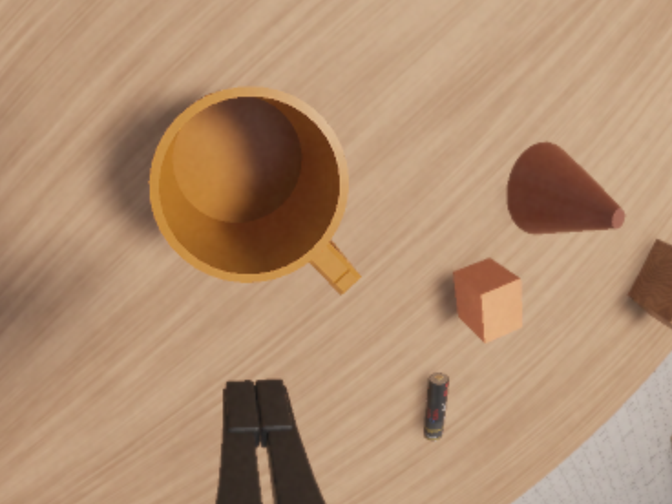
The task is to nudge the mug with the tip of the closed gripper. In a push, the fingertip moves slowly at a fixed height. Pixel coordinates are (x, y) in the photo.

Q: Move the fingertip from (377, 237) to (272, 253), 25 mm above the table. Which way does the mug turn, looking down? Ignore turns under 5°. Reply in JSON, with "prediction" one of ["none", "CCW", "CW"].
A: {"prediction": "CW"}
